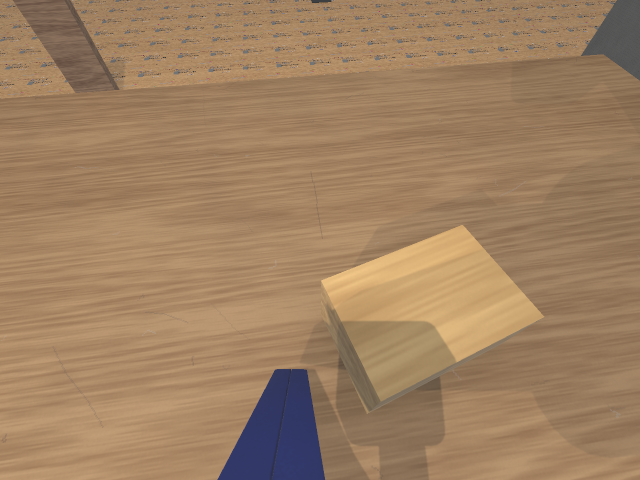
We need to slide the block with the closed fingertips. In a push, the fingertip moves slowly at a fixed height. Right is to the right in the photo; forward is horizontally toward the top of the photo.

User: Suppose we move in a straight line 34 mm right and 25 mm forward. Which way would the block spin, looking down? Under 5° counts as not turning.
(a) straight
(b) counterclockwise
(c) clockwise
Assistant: c
